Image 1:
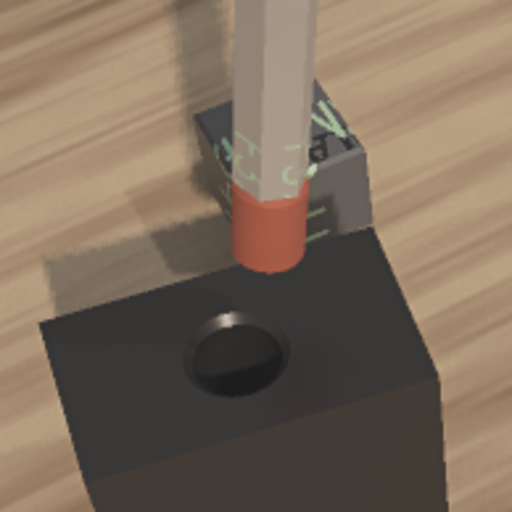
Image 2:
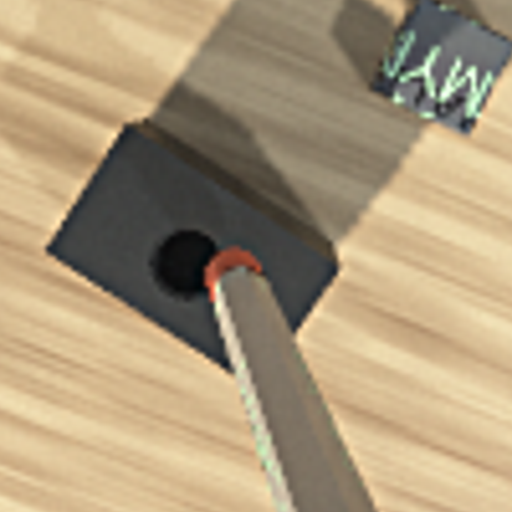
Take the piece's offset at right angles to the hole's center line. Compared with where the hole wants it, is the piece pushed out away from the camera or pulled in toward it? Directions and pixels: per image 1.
Pushed out

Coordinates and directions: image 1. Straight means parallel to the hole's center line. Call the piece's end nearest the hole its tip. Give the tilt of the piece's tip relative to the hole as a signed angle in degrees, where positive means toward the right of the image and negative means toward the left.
-9°

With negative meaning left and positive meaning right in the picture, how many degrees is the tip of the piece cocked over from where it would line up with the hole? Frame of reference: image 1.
-9°

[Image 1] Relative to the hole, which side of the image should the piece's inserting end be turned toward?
Right

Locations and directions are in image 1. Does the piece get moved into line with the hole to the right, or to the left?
left

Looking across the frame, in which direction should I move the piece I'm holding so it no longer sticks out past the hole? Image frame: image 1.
To the left.
